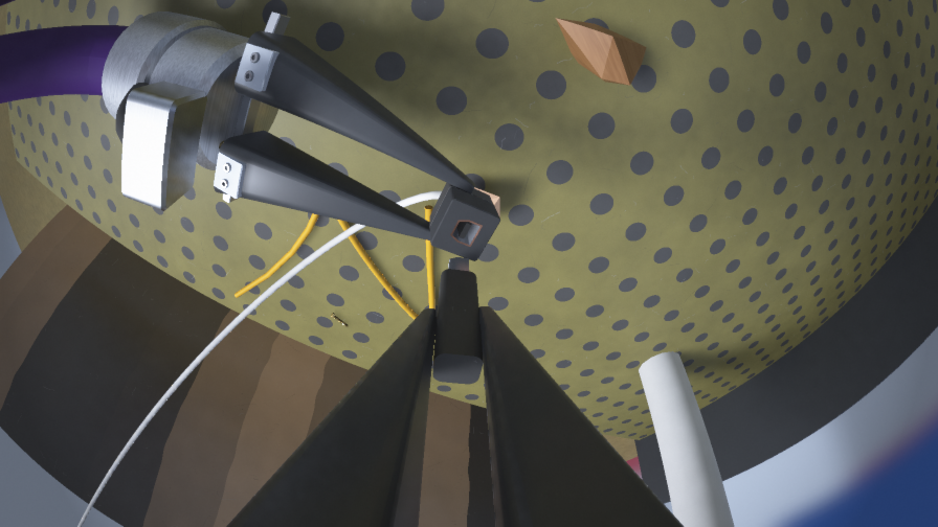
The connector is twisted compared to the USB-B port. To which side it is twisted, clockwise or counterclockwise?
Counterclockwise
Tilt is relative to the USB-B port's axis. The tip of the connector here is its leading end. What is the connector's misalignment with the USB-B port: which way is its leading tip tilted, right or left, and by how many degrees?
Right, 5 degrees
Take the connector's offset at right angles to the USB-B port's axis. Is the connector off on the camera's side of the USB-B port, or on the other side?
the other side
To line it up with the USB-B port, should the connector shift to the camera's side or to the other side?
the camera's side
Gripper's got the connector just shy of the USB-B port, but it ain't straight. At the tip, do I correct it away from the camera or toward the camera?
Toward
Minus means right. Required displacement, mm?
-5.3 mm
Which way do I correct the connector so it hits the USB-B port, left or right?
right
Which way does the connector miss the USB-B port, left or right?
left
